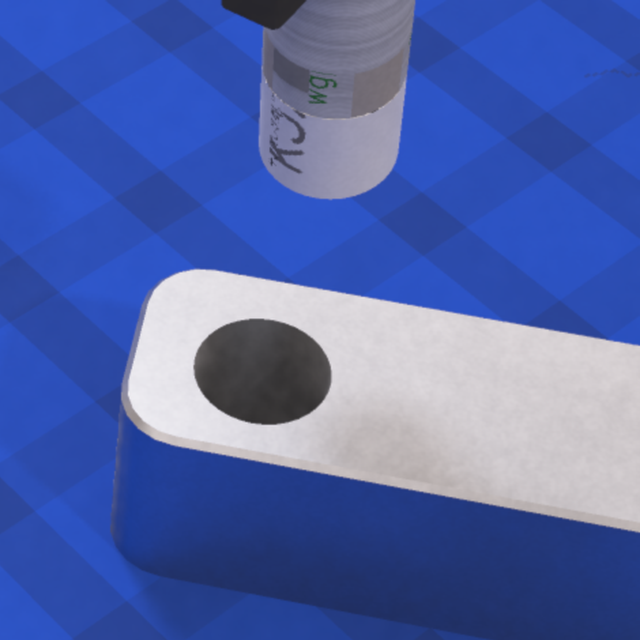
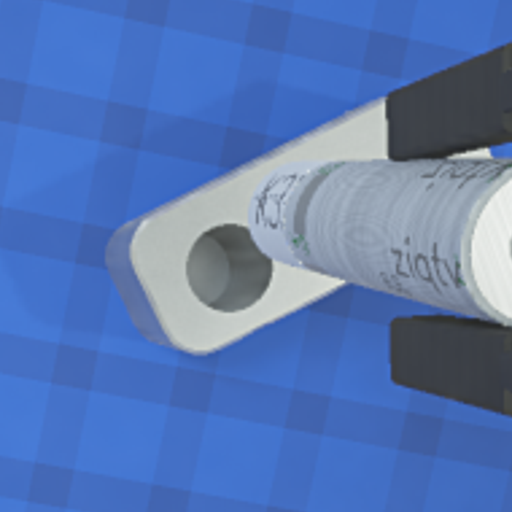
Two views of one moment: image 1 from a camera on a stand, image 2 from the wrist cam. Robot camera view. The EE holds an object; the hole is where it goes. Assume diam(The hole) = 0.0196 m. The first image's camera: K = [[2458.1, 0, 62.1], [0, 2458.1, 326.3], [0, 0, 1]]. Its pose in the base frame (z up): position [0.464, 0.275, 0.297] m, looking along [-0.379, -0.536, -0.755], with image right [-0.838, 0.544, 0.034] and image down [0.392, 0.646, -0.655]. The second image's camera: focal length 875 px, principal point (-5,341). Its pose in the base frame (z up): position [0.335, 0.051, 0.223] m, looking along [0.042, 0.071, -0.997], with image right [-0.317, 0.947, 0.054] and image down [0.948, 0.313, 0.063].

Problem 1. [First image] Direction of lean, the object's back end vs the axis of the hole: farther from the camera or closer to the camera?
closer
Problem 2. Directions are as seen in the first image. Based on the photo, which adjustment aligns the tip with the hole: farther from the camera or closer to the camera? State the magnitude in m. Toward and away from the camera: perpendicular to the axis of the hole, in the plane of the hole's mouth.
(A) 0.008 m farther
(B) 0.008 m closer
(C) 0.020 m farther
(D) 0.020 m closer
B
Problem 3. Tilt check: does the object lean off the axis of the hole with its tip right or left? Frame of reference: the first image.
right
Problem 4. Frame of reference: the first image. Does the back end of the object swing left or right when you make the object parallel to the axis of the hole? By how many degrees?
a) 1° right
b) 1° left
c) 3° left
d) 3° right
d
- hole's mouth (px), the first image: (262,370)
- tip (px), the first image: (328,145)
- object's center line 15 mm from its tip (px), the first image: (334,71)
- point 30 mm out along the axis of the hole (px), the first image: (284,224)
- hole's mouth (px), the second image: (229,268)
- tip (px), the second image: (297,213)
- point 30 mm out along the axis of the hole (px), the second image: (281,264)
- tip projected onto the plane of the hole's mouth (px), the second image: (229,227)
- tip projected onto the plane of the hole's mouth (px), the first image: (297,333)
